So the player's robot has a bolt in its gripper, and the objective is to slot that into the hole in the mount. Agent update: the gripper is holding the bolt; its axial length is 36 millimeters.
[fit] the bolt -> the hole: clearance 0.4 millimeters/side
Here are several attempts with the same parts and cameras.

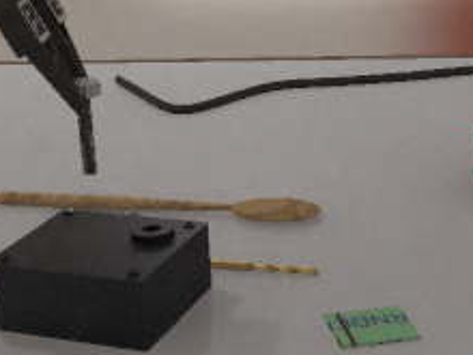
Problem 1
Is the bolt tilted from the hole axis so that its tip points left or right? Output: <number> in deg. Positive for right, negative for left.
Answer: 0
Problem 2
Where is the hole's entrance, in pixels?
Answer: (152, 228)
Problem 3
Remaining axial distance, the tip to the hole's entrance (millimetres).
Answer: 18.2 mm

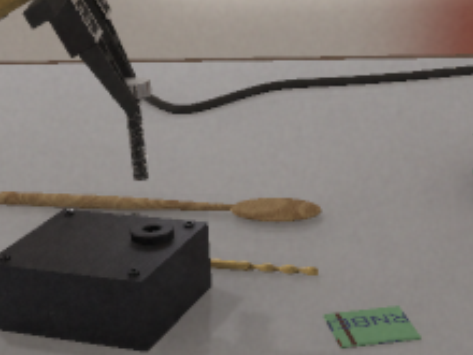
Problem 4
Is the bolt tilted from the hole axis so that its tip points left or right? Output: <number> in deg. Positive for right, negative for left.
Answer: 1
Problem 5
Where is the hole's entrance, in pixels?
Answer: (152, 228)
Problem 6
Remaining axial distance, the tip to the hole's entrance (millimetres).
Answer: 21.9 mm

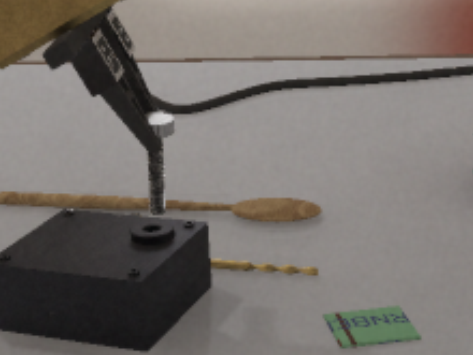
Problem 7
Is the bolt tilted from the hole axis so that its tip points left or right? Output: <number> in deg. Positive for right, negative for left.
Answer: -2
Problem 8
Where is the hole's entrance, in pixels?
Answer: (152, 228)
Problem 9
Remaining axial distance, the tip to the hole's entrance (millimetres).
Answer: 9.2 mm

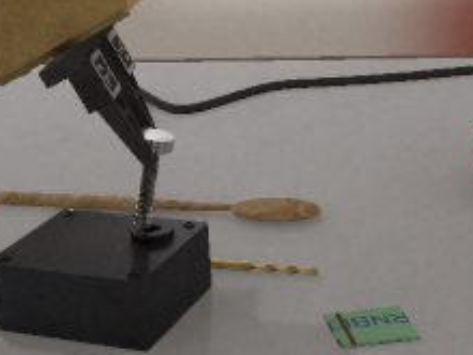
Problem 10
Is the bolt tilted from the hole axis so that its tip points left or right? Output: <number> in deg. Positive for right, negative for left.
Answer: -12
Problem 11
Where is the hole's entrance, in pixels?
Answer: (152, 228)
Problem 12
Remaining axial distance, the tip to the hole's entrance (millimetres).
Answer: 1.5 mm

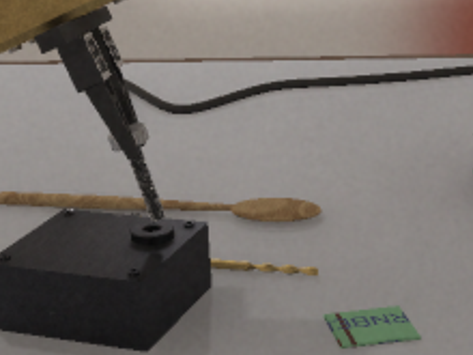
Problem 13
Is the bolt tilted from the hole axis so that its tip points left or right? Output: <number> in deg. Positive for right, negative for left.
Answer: 15
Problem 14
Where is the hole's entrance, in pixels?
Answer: (152, 228)
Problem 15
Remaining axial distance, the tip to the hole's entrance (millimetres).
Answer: 4.4 mm

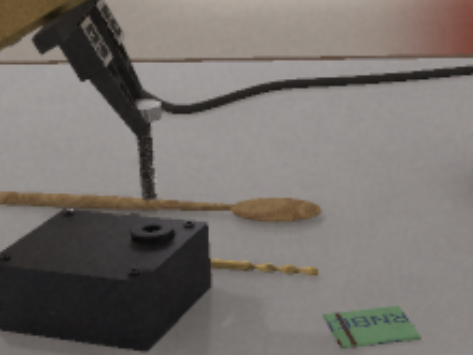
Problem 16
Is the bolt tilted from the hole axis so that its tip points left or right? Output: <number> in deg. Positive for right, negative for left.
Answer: 0
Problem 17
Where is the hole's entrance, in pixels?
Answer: (152, 228)
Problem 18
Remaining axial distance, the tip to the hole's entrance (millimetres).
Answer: 12.0 mm

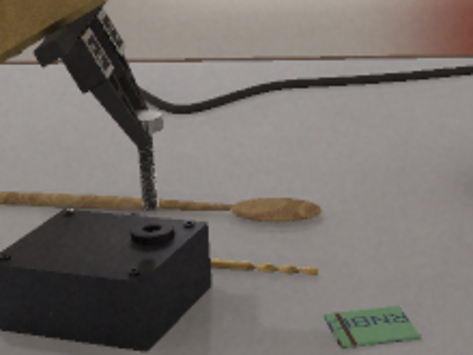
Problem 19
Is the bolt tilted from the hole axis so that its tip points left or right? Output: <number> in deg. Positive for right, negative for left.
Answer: 0
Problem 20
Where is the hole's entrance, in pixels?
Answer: (152, 228)
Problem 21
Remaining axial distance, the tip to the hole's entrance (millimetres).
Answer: 7.9 mm

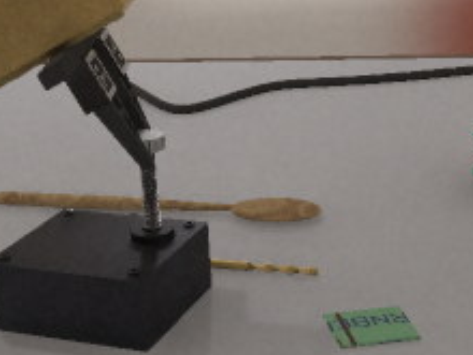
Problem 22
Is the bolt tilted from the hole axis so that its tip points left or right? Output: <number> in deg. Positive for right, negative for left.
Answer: 0
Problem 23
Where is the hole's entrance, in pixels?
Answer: (152, 228)
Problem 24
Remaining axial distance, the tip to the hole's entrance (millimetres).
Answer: 0.6 mm
